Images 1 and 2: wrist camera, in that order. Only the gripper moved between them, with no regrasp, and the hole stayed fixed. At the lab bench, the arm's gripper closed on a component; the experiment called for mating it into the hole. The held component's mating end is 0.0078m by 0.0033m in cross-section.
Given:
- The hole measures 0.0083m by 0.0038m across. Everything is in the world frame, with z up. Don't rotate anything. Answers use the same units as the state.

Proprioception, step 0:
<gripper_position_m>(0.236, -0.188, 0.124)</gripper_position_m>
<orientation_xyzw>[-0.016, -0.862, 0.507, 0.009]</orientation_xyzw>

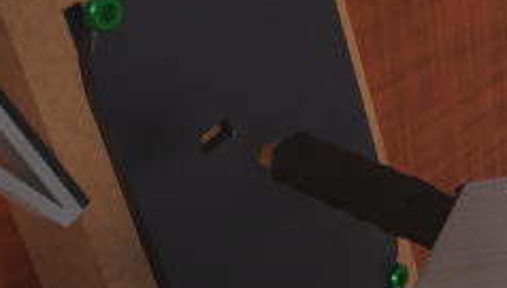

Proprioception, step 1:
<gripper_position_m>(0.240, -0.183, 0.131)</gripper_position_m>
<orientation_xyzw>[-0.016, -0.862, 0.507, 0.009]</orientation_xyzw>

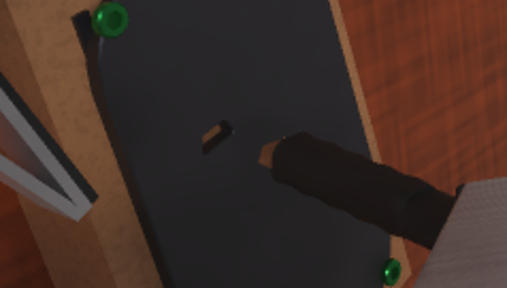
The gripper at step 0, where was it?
(0.236, -0.188, 0.124)
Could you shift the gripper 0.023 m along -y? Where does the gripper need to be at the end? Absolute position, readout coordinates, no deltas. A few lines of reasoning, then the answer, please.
Now at (0.240, -0.183, 0.131)
Move by (0.000, -0.023, 0.000)
x: 0.240 + 0.000 = 0.240
y: -0.183 - 0.023 = -0.206
z: 0.131 + 0.000 = 0.131
So: (0.240, -0.206, 0.131)
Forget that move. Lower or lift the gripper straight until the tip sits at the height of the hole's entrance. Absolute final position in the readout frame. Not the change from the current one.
(0.240, -0.183, 0.111)
